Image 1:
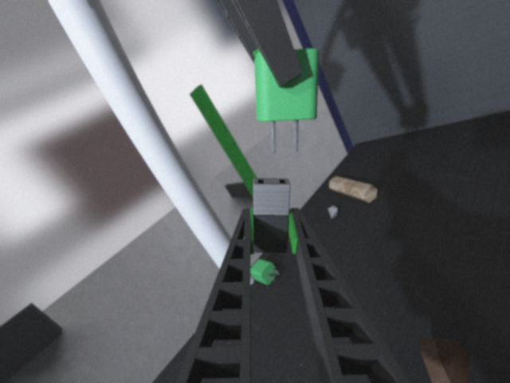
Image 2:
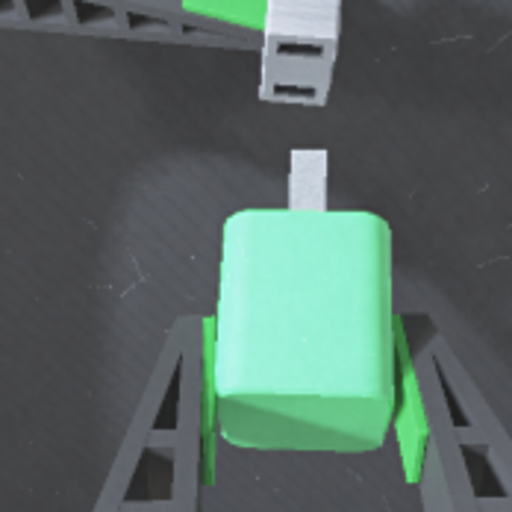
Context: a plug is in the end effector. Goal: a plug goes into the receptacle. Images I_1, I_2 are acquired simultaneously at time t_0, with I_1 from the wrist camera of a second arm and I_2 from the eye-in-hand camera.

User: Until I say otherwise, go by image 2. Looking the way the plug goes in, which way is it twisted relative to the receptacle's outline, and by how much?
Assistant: Counterclockwise, 5.3°
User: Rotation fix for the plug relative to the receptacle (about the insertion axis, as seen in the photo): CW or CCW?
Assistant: CW
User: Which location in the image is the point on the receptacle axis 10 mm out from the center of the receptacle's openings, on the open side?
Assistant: (294, 115)
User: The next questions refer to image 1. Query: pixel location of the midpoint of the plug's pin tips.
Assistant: (285, 151)
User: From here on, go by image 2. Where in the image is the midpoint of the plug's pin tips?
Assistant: (308, 170)
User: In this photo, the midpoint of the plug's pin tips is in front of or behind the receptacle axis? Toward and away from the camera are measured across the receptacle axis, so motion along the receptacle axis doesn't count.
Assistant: behind
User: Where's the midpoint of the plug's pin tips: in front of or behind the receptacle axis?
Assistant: behind
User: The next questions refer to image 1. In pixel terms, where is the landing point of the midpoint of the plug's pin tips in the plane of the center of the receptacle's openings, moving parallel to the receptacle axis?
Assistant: (283, 179)
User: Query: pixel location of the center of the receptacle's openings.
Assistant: (271, 181)
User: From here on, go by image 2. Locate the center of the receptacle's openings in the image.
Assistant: (297, 71)
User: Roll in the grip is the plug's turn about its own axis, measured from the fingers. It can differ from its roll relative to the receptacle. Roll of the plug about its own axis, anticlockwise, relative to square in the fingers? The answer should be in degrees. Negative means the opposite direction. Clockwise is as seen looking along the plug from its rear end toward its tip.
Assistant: 3.7
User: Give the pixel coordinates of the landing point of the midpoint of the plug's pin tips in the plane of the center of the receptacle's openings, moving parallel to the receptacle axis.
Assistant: (313, 96)
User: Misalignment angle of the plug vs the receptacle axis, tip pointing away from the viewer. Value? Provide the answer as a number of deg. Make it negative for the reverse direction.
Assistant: 2.5
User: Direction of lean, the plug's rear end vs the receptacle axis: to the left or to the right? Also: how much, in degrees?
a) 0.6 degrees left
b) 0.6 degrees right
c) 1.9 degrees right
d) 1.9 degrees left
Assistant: c
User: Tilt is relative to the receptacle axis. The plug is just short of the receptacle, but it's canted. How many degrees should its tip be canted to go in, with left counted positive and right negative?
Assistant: -1.9°
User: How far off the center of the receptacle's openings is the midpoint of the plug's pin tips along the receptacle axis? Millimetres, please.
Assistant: 16.9 mm
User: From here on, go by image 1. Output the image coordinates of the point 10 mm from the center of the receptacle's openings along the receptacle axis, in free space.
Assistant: (271, 164)
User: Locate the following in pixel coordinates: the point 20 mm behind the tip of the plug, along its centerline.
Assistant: (284, 115)
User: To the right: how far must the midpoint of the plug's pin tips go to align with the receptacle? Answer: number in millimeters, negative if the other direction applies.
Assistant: -7.3
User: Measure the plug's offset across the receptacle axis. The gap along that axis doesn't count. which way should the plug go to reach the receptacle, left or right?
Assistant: left
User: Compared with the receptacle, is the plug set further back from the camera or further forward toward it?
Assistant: Further back
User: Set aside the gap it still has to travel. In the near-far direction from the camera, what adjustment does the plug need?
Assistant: Move it nearer the camera.
